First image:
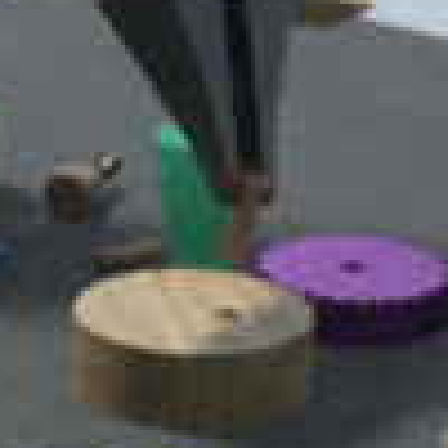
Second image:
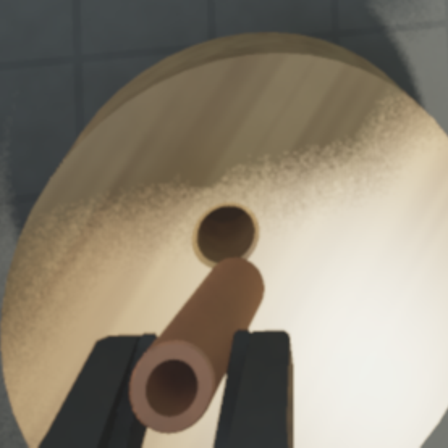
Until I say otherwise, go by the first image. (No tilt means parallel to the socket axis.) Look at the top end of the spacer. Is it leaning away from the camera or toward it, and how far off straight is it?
Away from the camera, 4 degrees
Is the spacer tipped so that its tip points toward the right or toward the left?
Its tip points toward the left.
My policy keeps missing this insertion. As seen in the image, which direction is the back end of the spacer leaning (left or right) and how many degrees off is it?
Right, 14 degrees
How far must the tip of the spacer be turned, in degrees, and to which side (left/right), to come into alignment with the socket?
14 degrees, right
